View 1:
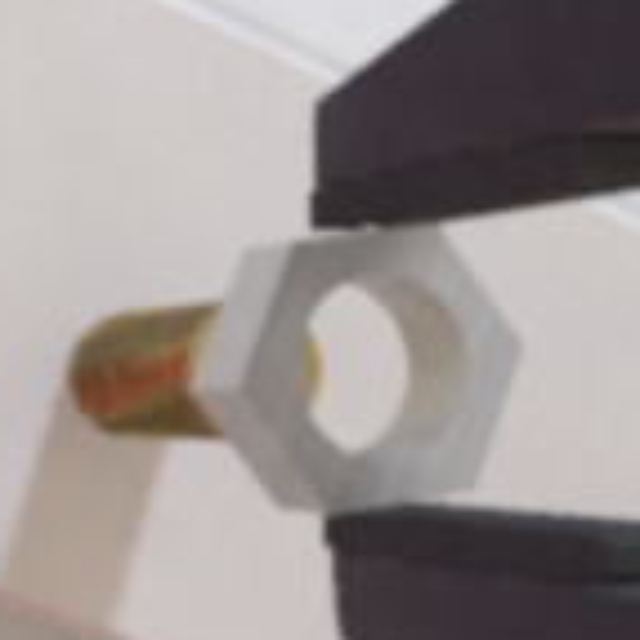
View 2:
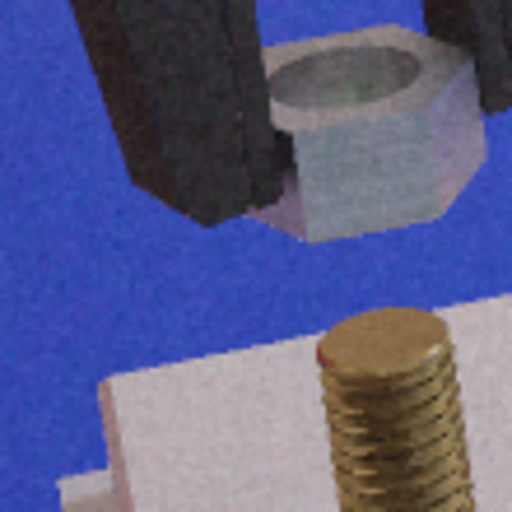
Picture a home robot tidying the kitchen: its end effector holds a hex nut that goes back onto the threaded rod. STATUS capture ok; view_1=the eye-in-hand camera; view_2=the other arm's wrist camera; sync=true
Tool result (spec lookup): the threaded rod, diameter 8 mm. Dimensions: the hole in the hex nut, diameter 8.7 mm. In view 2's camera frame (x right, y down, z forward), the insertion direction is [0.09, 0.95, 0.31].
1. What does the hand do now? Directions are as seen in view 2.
It's lined up and straight, so slide it straight on.
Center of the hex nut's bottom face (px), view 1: (327, 368)
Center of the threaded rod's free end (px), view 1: (257, 369)
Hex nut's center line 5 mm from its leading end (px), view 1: (369, 367)
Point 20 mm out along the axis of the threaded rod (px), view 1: (420, 362)
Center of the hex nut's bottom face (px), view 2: (359, 187)
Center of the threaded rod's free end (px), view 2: (383, 337)
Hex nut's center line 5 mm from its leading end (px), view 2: (347, 106)
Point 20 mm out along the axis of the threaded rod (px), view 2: (337, 15)
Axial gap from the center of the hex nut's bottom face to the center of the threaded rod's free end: 9.5 mm
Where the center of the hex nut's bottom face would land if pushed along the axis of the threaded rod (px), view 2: (380, 337)
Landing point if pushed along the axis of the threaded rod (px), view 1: (256, 371)
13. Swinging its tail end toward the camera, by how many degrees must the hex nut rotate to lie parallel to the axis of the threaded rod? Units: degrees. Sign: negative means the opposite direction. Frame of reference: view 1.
0
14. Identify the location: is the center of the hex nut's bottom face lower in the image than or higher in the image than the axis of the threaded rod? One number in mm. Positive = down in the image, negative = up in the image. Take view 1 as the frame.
0.1
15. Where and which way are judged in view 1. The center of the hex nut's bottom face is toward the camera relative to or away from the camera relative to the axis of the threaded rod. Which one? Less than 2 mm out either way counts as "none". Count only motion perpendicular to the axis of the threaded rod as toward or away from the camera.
none
